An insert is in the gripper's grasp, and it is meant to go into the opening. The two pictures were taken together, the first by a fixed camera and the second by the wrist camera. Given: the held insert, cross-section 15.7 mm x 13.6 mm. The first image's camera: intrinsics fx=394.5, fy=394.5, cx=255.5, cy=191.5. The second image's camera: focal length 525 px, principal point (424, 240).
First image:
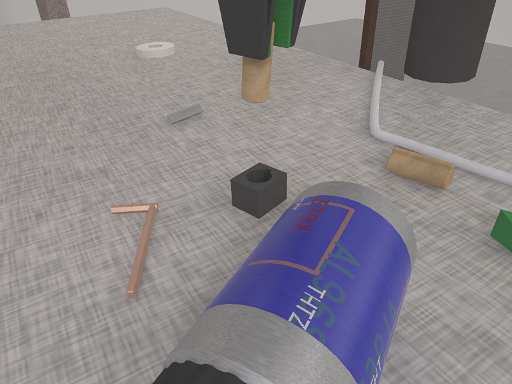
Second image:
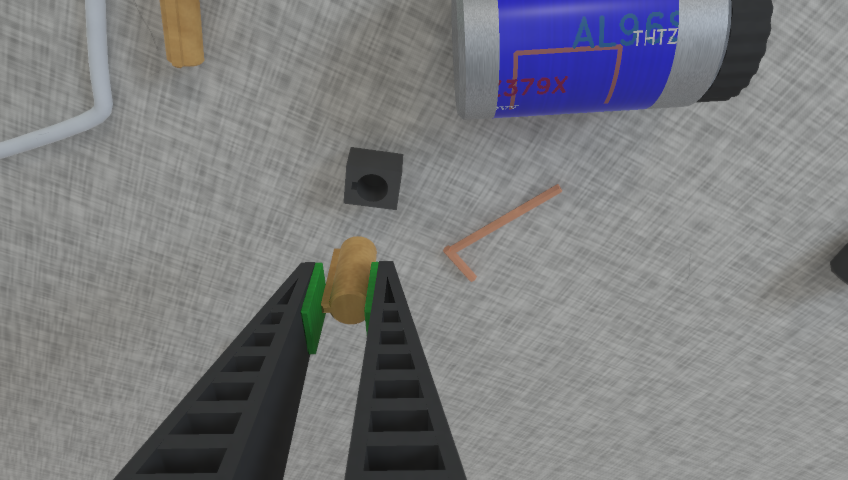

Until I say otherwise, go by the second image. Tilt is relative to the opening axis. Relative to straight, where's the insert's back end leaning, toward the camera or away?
It's leaning toward the camera.

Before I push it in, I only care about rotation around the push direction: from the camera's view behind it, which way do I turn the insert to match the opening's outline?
Clockwise

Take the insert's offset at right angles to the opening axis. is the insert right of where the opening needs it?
no

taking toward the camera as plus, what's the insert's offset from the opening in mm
-3 mm
